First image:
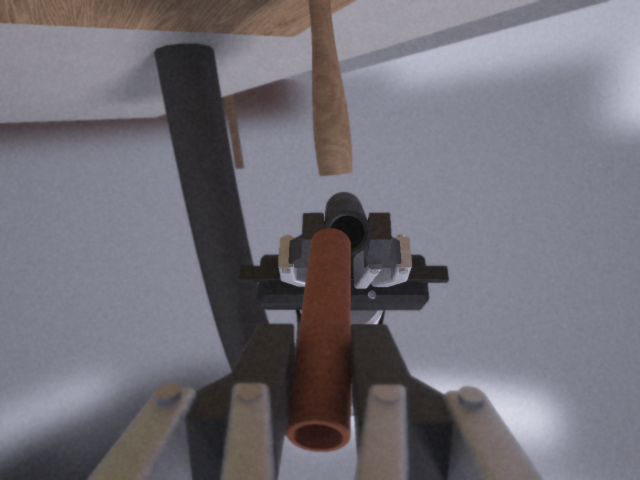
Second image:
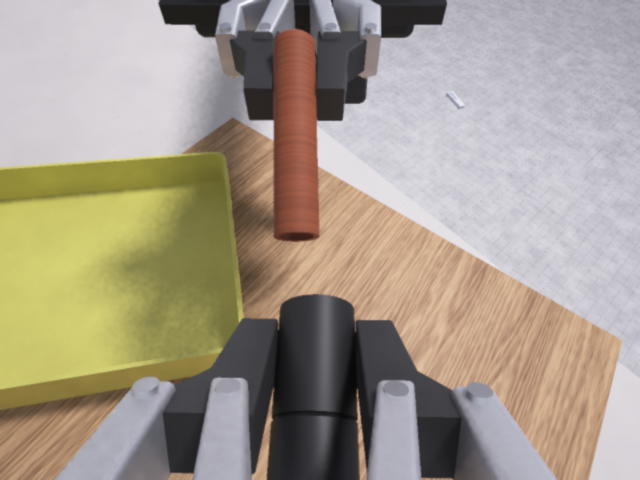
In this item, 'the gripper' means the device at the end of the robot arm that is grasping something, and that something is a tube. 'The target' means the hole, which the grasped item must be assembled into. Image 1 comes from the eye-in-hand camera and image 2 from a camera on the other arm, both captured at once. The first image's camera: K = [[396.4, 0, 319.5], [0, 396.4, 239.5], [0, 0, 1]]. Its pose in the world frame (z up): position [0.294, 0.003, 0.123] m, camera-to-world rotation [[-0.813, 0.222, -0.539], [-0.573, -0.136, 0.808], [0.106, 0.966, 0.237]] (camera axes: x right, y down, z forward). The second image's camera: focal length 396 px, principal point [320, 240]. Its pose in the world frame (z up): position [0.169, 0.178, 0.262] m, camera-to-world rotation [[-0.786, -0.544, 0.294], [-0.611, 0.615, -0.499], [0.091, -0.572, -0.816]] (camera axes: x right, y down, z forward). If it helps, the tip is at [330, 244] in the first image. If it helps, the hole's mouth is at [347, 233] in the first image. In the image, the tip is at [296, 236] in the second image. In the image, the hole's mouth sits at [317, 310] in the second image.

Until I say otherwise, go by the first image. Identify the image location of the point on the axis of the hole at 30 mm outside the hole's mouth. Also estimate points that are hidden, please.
[350, 254]

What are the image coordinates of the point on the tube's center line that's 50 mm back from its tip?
[323, 358]

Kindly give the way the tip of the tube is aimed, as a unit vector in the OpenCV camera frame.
[0.06, -0.60, 0.80]

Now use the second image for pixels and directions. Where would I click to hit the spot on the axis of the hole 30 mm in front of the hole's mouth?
[319, 222]

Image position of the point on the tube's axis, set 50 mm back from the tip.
[295, 96]

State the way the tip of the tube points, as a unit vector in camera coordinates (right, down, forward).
[0.02, 0.98, -0.21]

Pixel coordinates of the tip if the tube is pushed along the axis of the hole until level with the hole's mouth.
[291, 313]

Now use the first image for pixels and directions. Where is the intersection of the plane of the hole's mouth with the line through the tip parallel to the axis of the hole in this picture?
[330, 227]

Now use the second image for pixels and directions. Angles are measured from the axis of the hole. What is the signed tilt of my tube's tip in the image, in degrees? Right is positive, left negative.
3°

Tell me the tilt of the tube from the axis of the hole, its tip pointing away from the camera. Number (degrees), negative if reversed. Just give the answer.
21

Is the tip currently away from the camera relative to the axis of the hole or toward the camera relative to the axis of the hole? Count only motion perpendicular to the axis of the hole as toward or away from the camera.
Away

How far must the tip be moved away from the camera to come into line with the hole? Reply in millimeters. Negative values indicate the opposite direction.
-3.0

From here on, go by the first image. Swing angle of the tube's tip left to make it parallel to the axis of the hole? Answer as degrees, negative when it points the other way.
2

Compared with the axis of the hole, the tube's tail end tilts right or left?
Left

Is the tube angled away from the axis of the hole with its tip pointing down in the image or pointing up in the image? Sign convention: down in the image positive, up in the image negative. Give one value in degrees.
-21

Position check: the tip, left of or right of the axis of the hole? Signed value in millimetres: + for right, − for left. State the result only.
-7.2

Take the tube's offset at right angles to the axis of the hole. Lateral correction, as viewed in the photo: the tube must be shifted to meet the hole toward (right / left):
Right
